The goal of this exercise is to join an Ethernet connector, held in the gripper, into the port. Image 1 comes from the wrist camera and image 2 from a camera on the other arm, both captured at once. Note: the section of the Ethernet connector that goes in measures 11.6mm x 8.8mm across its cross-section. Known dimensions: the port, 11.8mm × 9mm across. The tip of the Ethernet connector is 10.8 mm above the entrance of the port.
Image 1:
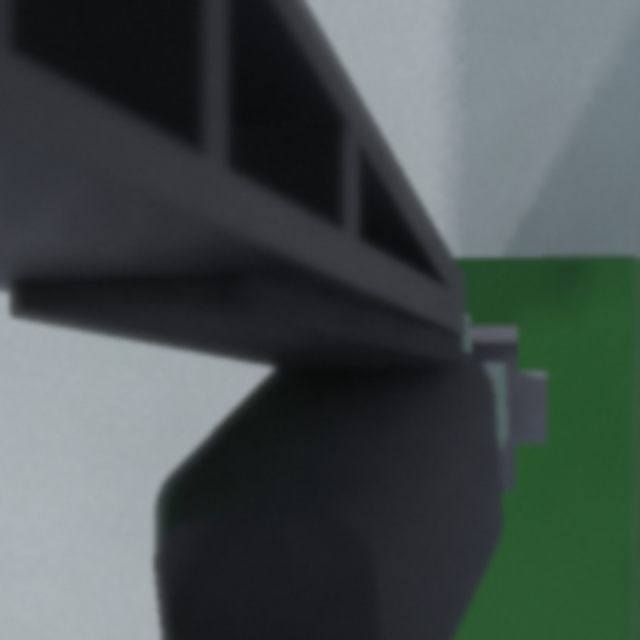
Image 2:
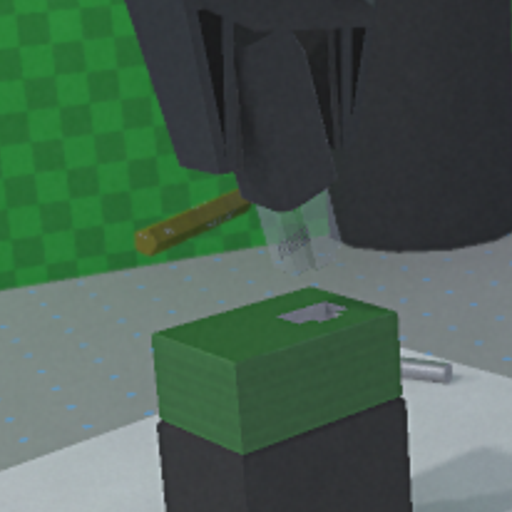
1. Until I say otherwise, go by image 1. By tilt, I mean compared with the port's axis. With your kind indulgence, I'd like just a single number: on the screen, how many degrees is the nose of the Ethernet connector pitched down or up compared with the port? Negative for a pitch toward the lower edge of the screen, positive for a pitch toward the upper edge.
+16°
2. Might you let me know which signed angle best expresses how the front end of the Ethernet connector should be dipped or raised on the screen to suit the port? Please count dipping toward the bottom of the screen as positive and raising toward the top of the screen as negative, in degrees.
+16°
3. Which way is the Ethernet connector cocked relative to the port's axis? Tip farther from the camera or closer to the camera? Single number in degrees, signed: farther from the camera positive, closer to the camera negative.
10
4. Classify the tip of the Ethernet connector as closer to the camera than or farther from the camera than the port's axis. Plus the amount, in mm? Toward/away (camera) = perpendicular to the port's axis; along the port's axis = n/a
0 mm
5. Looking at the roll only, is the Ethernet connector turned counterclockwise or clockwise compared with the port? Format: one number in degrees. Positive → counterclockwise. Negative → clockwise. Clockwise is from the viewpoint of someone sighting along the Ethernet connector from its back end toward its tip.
1
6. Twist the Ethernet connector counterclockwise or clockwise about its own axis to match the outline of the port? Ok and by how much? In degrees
Clockwise, 1°
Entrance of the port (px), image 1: (471, 408)
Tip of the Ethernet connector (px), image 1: (427, 399)
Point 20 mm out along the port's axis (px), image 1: (388, 392)
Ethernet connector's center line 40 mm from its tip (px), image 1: (298, 585)
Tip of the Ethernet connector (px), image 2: (308, 257)
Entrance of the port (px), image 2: (312, 312)
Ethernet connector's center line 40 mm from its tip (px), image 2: (255, 64)
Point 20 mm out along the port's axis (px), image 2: (304, 209)
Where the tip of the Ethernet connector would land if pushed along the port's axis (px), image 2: (312, 312)
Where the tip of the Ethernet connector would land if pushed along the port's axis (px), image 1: (470, 407)
